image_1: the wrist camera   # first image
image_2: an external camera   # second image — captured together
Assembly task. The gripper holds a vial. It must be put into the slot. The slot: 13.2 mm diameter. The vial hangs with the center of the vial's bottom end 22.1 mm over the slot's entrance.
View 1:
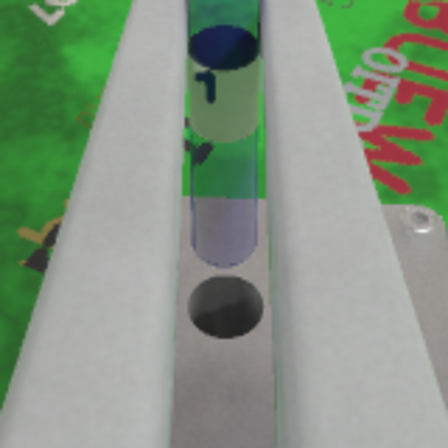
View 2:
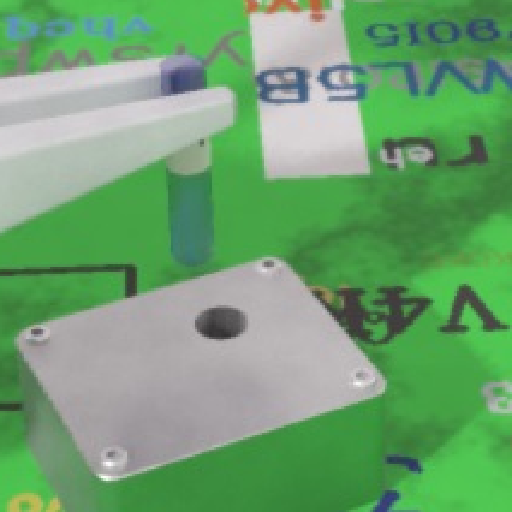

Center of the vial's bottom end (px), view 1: (223, 244)
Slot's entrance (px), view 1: (225, 306)
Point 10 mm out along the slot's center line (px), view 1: (225, 265)
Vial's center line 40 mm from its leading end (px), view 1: (223, 41)
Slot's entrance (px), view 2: (221, 322)
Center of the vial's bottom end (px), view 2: (193, 255)
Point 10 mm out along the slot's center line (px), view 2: (219, 289)
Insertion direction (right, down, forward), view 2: [0.06, 0.86, 0.50]
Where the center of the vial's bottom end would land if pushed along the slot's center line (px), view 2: (197, 330)
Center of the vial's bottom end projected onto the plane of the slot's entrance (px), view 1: (223, 338)
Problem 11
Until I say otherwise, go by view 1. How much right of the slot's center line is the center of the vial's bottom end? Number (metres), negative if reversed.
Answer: 0.000
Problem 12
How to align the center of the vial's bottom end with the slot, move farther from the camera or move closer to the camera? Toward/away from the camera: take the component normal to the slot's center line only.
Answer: Farther
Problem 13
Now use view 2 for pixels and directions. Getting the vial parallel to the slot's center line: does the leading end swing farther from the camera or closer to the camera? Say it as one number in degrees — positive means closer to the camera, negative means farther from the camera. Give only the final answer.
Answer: 0.0
